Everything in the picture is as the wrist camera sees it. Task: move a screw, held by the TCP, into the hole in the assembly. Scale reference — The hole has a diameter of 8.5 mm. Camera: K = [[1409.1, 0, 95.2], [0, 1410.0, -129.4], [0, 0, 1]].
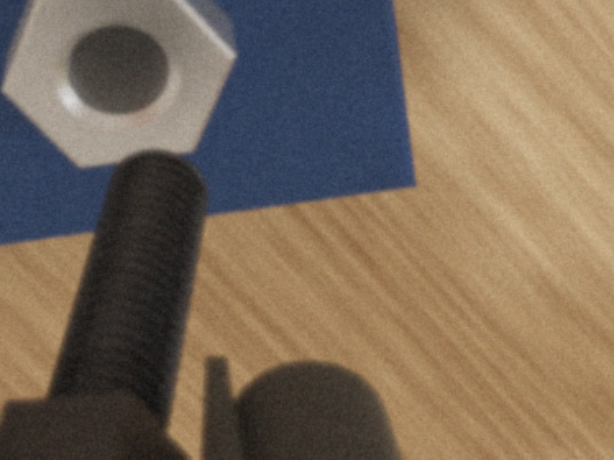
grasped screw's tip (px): (159, 190)
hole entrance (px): (117, 76)
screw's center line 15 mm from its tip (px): (130, 314)
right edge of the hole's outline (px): (170, 76)
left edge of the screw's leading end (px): (110, 186)
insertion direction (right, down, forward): [0.03, -0.38, 0.92]
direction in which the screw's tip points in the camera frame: [0.17, -0.35, 0.92]
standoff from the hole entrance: 8.3 mm
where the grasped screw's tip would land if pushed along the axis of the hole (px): (157, 131)
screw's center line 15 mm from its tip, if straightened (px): (162, 323)
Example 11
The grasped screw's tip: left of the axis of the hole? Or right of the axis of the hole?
right
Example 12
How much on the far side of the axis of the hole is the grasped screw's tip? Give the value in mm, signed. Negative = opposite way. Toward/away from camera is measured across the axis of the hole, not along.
5.2
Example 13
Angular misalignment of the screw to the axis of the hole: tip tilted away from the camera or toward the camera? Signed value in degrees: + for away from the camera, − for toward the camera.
2
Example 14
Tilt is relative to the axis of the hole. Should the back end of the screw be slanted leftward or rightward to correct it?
It should be slanted rightward.
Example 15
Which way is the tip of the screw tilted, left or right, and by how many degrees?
Right, 8 degrees
